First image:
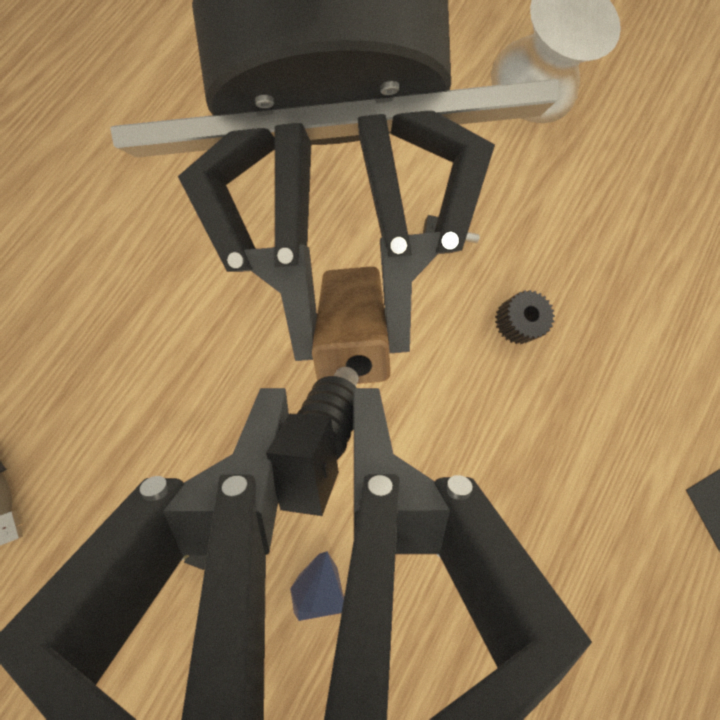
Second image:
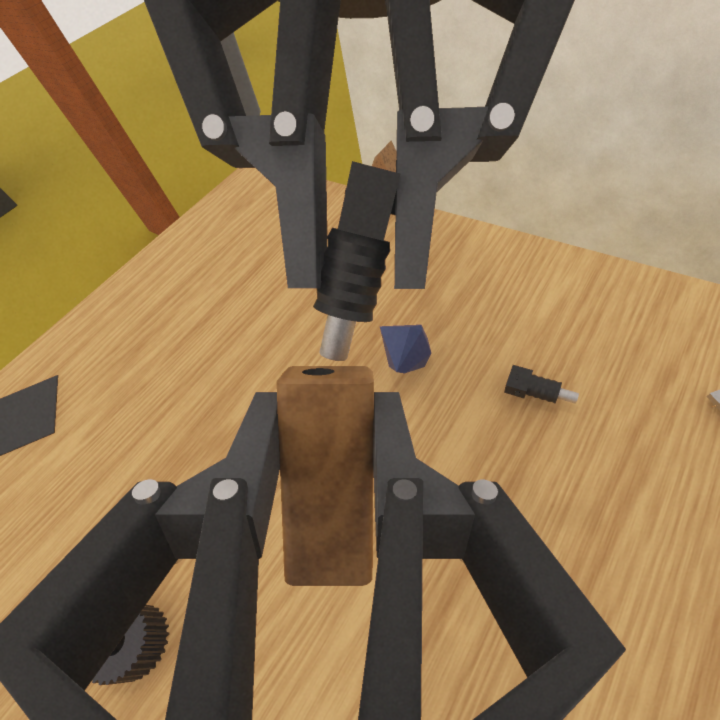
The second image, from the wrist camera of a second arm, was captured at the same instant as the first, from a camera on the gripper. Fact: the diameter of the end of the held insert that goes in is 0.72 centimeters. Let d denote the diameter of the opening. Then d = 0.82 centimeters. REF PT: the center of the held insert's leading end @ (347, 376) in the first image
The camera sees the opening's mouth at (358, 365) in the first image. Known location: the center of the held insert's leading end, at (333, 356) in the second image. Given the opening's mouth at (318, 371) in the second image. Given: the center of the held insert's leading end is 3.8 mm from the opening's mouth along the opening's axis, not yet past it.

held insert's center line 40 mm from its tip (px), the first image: (301, 473)
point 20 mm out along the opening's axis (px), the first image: (359, 410)
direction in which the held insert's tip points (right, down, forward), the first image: [0.23, -0.50, 0.83]
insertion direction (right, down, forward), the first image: [-0.01, -0.59, 0.81]
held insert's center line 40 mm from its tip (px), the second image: (371, 190)
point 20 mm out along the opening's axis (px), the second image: (316, 291)
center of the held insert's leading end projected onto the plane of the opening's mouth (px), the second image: (333, 370)
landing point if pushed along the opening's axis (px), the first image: (347, 369)

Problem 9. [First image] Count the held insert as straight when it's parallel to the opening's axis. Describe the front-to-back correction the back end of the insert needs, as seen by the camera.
Leaning away from the camera

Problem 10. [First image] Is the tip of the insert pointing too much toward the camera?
No

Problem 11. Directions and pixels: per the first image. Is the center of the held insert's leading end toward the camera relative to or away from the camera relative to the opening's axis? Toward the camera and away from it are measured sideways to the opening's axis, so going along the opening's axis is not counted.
away

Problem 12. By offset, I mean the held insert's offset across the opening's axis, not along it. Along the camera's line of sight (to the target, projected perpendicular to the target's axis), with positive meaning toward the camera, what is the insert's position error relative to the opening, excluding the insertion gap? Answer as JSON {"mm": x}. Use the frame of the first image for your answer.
{"mm": -1.3}

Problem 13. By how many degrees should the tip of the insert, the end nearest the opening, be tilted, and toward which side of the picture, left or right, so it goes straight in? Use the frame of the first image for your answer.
14° to the left

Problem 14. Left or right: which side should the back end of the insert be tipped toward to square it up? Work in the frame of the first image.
Right

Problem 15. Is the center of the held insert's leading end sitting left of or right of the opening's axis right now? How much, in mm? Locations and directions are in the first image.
left, 3.6 mm

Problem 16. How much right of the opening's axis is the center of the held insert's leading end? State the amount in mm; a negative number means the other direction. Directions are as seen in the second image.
3.8

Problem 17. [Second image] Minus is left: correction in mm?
-3.8 mm

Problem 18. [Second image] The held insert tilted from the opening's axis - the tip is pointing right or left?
left
